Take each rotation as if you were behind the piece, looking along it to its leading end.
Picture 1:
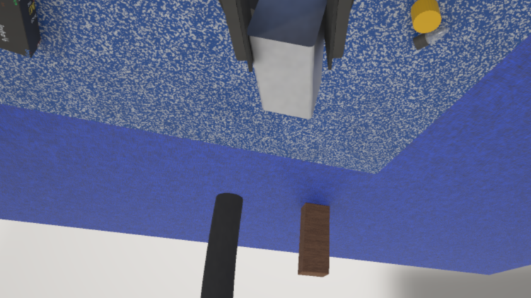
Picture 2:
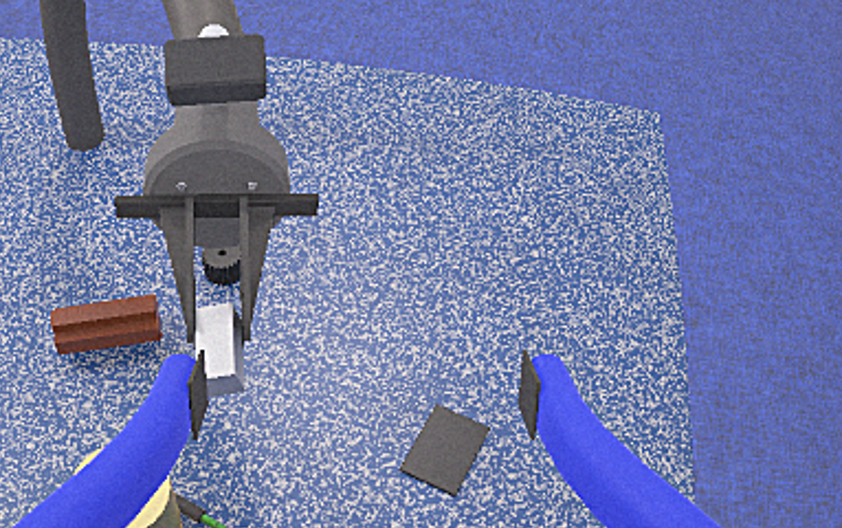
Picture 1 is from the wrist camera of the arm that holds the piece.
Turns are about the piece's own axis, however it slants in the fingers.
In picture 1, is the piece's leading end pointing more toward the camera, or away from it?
away
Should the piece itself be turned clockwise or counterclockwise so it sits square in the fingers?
counterclockwise
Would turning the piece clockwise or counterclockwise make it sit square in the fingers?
counterclockwise
